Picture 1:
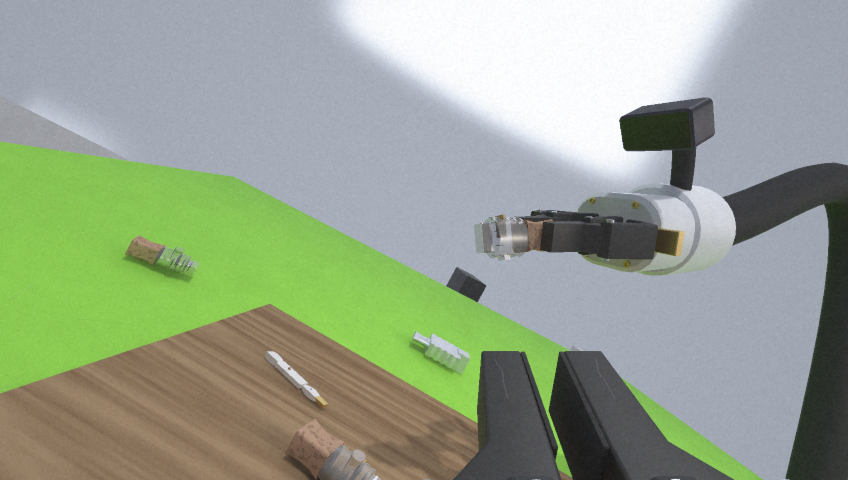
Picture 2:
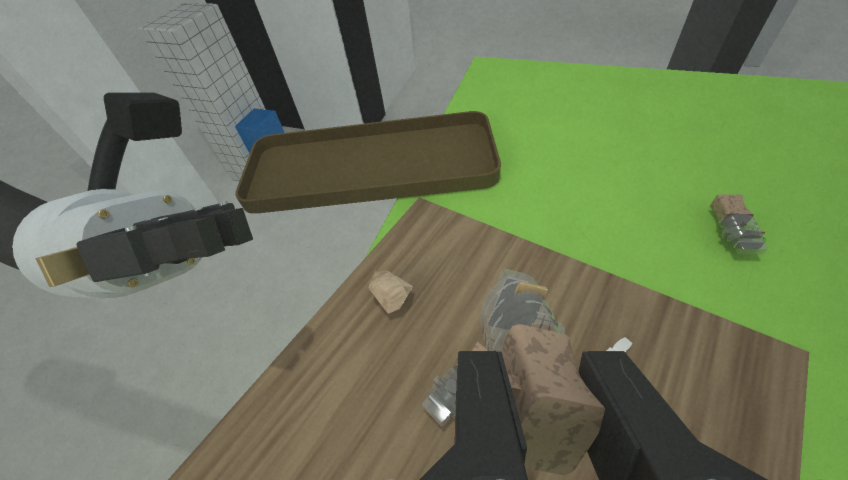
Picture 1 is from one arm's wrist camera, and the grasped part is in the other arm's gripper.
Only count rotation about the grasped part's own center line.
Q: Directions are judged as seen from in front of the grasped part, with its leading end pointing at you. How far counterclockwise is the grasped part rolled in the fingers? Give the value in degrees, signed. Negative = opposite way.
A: 15
